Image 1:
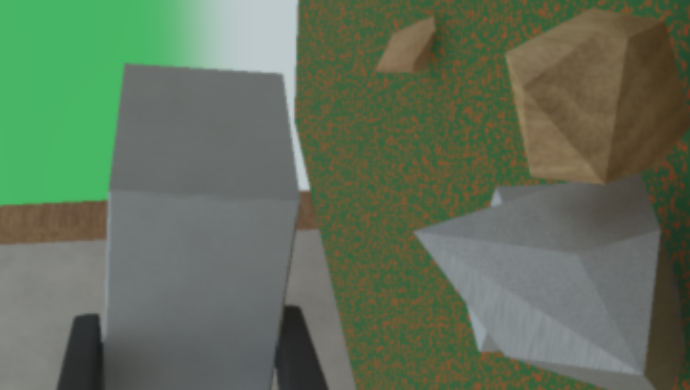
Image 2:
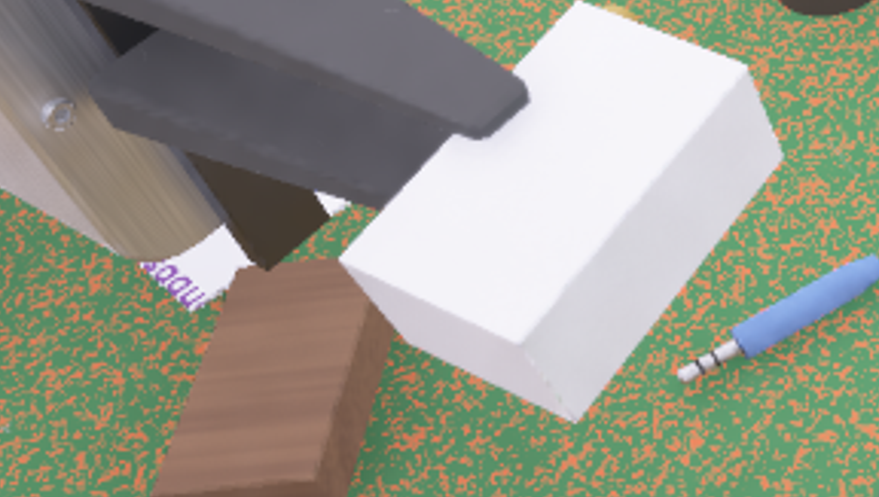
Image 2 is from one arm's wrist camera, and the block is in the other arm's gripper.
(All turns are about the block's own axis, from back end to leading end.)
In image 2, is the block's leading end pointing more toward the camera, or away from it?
Toward

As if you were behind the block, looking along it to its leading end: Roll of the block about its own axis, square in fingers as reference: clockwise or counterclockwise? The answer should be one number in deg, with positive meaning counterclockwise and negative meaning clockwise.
-5.8
